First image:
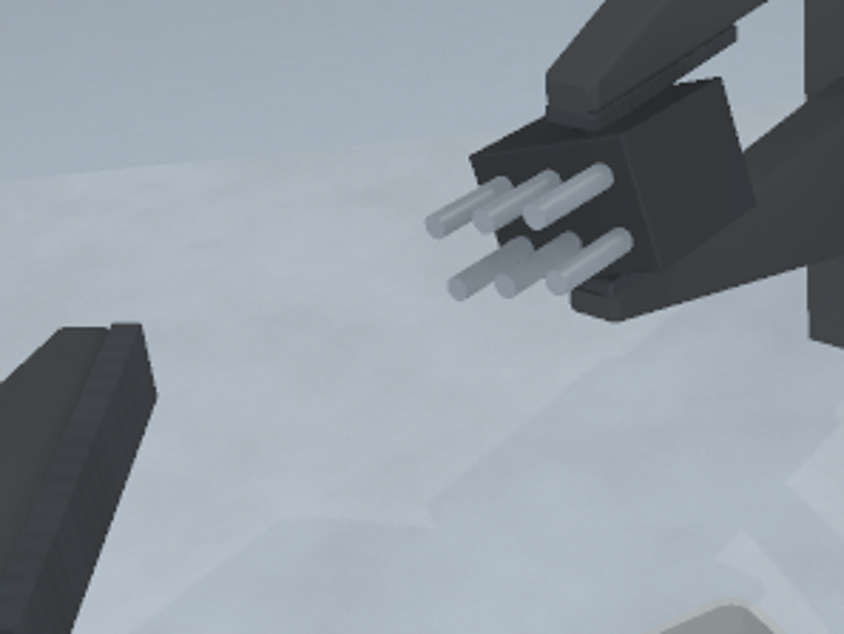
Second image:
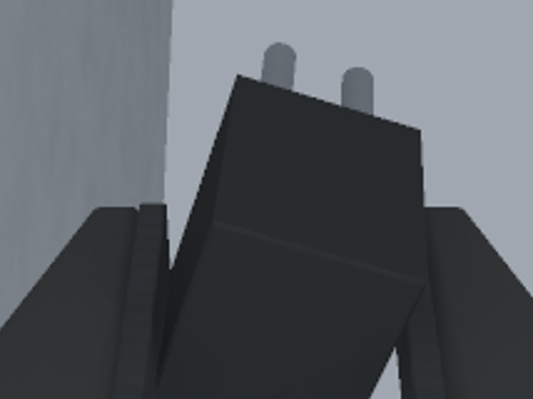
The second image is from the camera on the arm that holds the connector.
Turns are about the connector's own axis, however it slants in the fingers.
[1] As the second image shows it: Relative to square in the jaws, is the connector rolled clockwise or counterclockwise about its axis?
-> Clockwise
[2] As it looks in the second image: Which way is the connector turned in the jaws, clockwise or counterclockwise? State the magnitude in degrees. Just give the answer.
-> 17° clockwise
